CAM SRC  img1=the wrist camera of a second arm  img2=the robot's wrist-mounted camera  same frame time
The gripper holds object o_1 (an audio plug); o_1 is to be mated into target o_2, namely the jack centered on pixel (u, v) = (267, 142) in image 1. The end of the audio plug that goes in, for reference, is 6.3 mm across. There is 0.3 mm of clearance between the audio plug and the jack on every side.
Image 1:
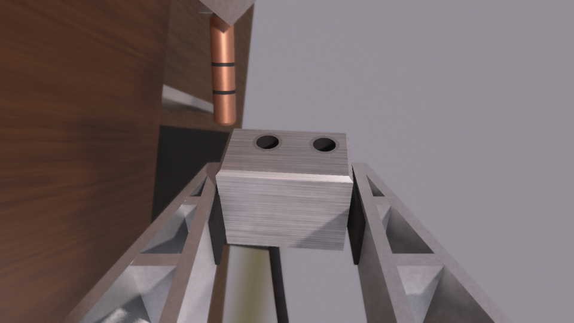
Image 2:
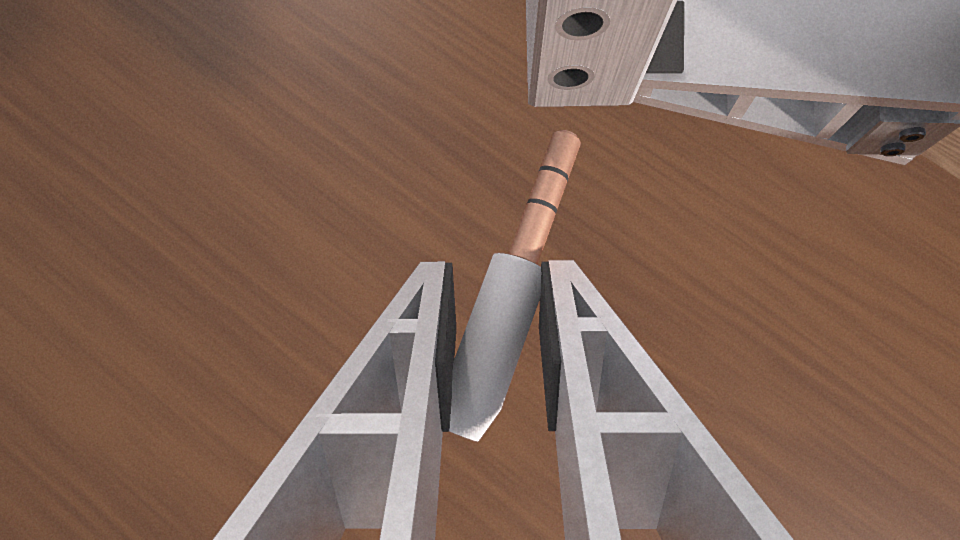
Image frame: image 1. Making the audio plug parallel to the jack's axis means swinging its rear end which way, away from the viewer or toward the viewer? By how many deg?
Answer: 20° toward
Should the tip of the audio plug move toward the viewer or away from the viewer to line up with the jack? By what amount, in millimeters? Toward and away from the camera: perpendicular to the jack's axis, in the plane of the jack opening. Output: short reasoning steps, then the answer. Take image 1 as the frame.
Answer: Image 1: tip at (225, 123), jack at (267, 142)
Image 2: tip at (567, 135), jack at (570, 77)
Let g be the gap along the axis, d the offset away from image 1's camera, and s the offset to the right in image 1
s ≈ -12.0 mm
In image 1 it looks 6.0 mm out along the axis: 0.8 g + 0.6 d + 0.04 s = 6.0
In image 2 it looks -1.1 mm across the axis (right is positive): -1.0 d - 0.08 s = -1.1
Solving: g = 6.6 mm, d = 2.1 mm
So: 2.1 mm toward
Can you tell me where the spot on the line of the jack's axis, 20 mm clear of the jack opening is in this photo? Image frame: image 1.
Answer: (264, 82)
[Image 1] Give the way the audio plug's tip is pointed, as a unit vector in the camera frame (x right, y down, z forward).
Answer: [-0.02, 0.94, 0.34]
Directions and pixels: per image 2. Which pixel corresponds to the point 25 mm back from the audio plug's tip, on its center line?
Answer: (528, 242)
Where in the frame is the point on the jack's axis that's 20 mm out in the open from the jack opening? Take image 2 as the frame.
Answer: (574, 174)
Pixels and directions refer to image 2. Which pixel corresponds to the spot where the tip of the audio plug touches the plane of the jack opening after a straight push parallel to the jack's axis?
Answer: (566, 107)
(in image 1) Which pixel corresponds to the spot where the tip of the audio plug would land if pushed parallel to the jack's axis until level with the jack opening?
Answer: (227, 141)
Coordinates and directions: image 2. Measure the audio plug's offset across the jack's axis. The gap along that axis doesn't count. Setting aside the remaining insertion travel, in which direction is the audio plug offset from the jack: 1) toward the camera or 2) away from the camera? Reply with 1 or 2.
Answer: 2
